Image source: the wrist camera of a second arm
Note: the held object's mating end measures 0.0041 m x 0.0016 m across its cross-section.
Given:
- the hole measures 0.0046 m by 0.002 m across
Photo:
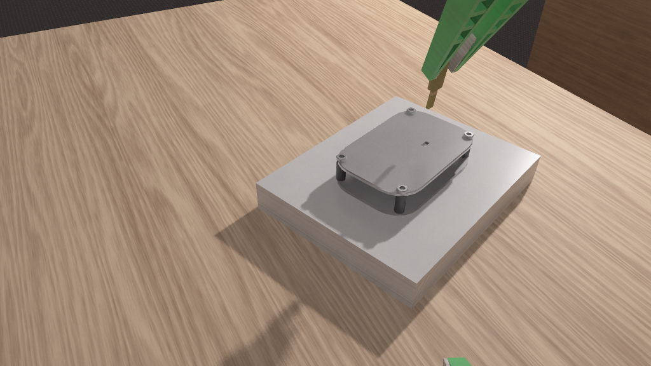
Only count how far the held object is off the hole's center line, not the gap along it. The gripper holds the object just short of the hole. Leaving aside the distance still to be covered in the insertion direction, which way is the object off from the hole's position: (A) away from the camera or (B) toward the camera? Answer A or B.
A

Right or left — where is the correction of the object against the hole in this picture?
Right

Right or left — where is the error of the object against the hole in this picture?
Left

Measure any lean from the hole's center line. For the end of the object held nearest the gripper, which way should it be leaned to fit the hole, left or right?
left

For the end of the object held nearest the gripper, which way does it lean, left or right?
right
